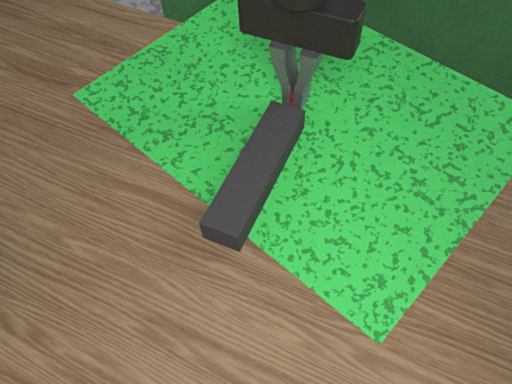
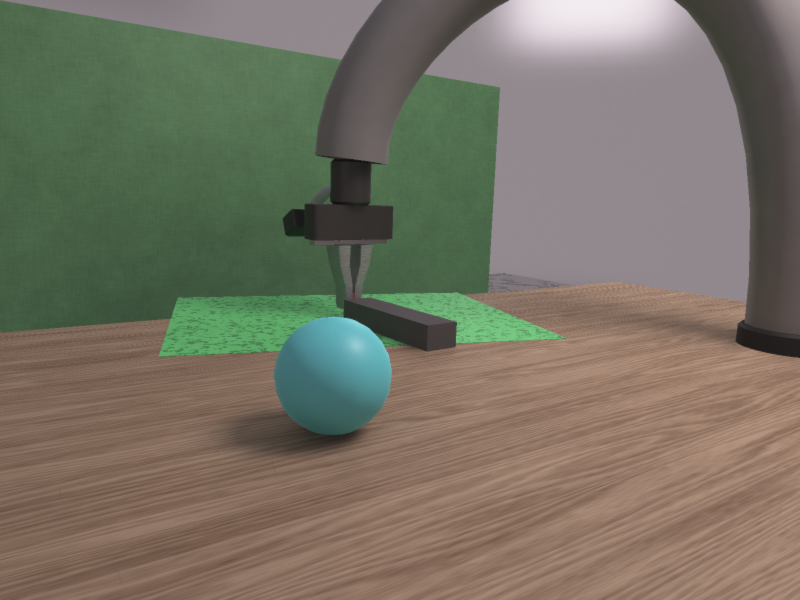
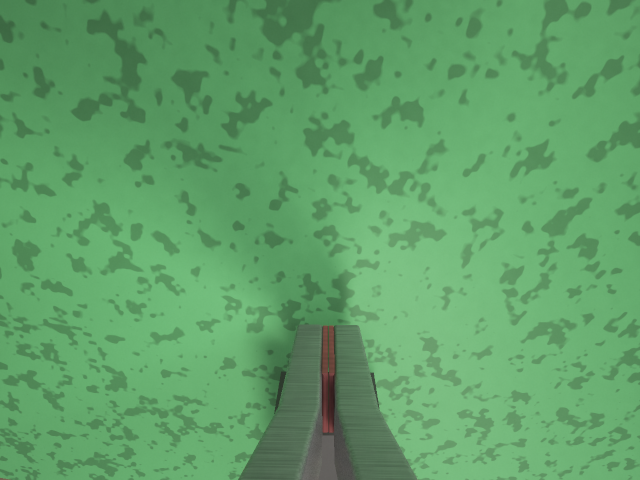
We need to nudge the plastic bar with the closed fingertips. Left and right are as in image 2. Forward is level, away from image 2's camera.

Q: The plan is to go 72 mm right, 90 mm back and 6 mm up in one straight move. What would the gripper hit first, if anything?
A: The plastic bar
